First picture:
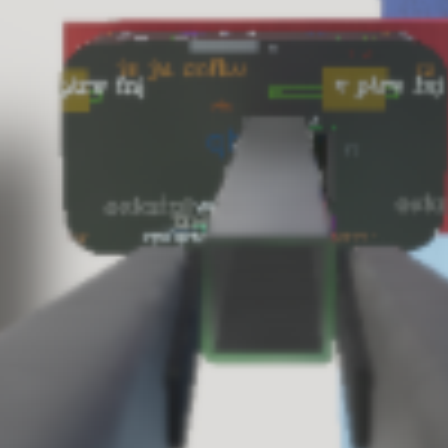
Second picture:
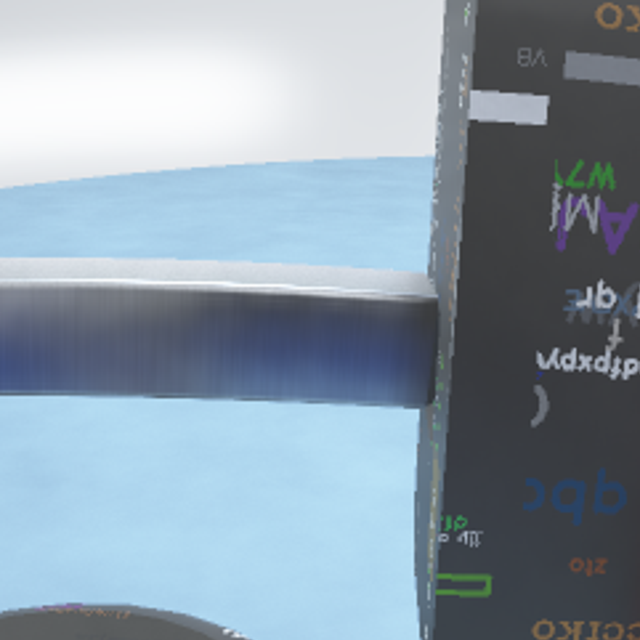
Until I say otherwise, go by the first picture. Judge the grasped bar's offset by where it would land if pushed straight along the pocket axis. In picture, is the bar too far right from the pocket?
No
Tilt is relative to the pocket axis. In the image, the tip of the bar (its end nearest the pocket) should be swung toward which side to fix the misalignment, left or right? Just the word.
left
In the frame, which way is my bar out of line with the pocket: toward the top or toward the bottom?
top
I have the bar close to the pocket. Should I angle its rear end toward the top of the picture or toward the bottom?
Bottom
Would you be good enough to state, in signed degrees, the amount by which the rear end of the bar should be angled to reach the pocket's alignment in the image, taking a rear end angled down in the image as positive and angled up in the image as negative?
+4°
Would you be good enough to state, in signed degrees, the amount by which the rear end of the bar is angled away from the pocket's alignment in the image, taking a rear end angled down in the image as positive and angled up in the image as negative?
-4°
